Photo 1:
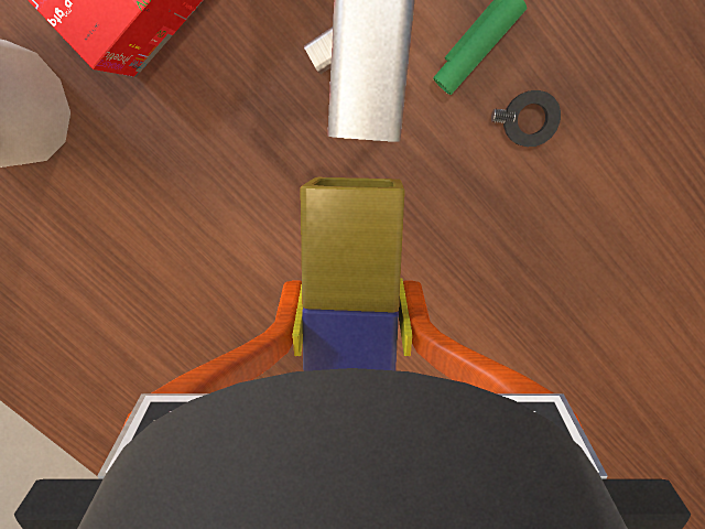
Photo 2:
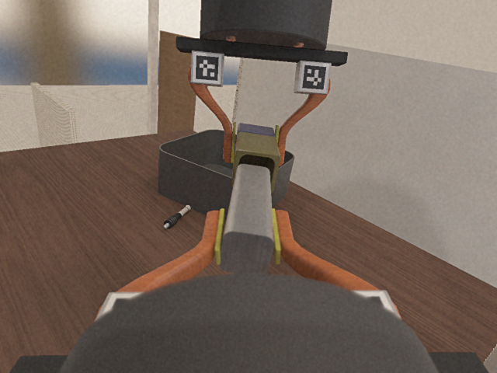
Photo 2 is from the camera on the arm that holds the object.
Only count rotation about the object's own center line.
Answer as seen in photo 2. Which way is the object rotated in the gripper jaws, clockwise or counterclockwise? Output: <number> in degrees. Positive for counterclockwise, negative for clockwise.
-9
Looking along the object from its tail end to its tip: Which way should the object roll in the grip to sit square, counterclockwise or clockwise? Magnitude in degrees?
9° counterclockwise
